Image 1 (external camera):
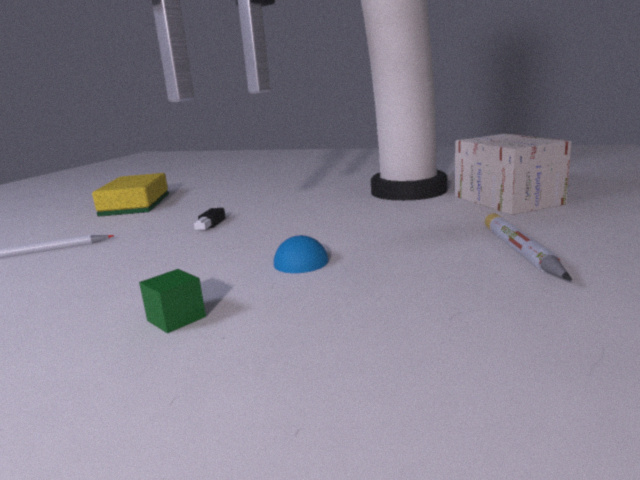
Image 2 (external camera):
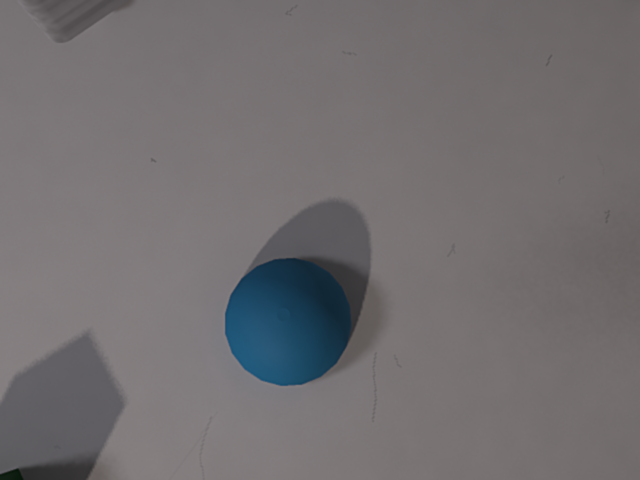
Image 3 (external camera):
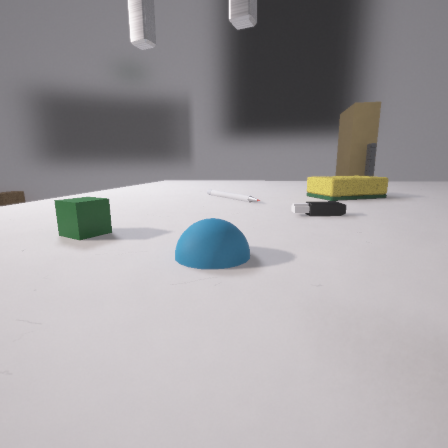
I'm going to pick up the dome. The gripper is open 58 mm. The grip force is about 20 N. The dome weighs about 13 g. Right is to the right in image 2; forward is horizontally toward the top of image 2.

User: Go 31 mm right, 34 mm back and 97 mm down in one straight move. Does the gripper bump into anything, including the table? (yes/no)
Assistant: no
